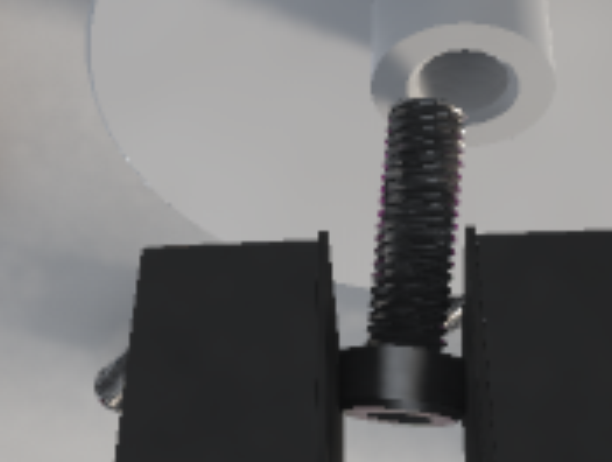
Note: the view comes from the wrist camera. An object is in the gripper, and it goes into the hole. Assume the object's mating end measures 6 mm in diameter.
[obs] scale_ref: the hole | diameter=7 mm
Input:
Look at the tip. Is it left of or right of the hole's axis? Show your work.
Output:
Tip at (427, 111), hole at (463, 88)
Gap along the axis ≈ 2.2 mm
Pushed straight in, it lands at (427, 90)
Its miss has a component of 36.0 px left
Scale that way ≈ 13.16 px/mm
Offset = 36.0 / 13.16 = 2.7 mm
=> left
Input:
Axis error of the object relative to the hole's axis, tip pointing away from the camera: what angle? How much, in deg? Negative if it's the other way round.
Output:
-19
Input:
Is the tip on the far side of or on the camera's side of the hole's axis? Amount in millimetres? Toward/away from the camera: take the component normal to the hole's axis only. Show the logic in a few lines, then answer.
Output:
Tip at (427, 111), hole at (463, 88)
Gap along the axis ≈ 2.2 mm
Pushed straight in, it lands at (427, 90)
Its miss has a component of 0.5 px away from the camera
Scale that way ≈ 8.82 px/mm
Offset = 0.5 / 8.82 = 0.1 mm
=> 0.1 mm to the far side
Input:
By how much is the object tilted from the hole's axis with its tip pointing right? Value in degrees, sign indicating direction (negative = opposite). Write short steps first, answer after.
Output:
Tip at (427, 111)
20 mm back along its center line: (403, 374)
If it were straight, that would be at (431, 342)
The difference has a component of 31.7 px left
At about 14.69 px/mm, that's 31.7 / 14.69 = 2.2 mm
Its rear end leans asin(2.2 / 20) = 6° that way, so its tip points right
=> 6
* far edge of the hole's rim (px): (463, 118)
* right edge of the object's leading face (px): (466, 114)
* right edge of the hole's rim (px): (508, 87)
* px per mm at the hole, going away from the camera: 8.8
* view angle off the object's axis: 68°
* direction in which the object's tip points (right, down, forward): [0.09, -0.97, 0.21]
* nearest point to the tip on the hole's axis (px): (464, 110)
